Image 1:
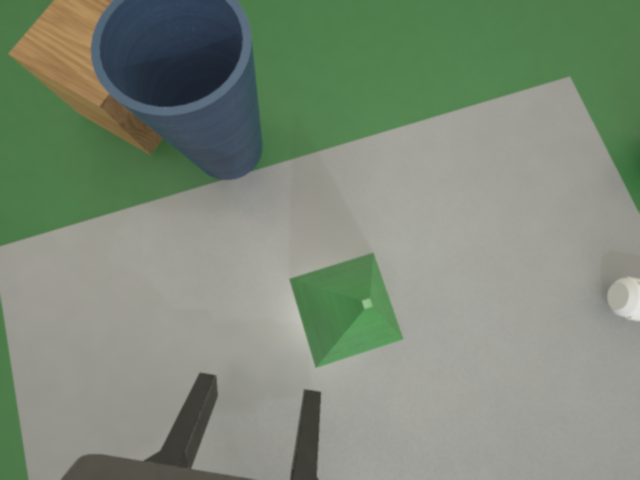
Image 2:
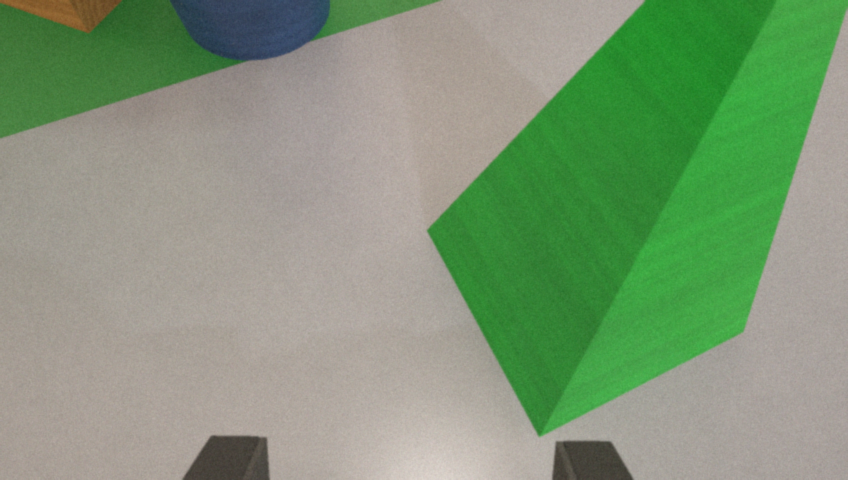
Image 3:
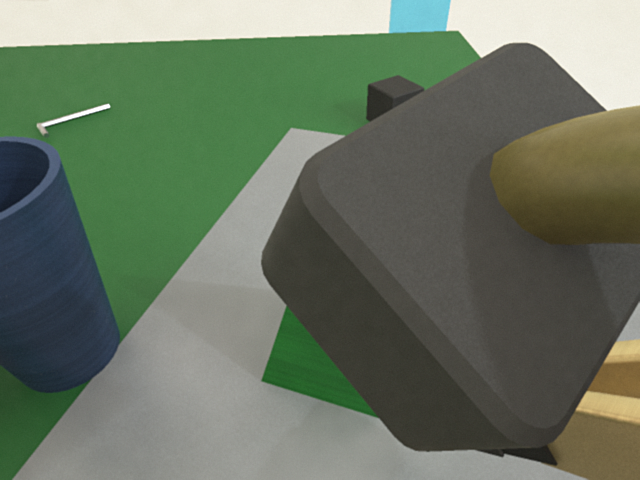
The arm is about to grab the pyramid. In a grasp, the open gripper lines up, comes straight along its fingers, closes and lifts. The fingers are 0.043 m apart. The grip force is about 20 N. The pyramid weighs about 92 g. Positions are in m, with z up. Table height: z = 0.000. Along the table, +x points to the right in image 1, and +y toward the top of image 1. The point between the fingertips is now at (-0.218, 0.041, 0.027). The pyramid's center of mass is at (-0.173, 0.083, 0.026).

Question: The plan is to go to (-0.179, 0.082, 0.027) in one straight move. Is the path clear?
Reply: No
